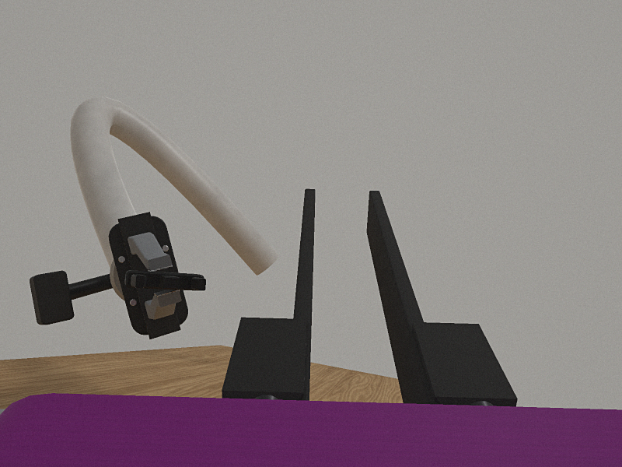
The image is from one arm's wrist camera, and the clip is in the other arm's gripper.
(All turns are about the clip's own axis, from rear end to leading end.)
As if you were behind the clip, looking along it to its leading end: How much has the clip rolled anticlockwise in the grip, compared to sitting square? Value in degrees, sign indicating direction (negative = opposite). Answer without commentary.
+18.8
